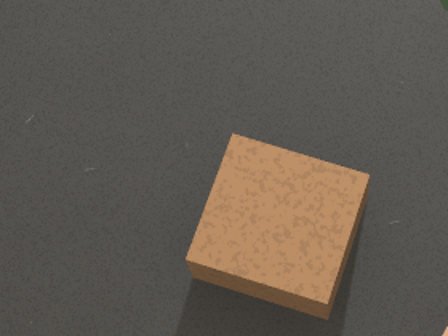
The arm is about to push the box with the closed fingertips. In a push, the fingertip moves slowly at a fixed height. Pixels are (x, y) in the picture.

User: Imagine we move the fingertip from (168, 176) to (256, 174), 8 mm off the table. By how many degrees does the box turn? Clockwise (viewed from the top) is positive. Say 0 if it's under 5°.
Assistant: 18
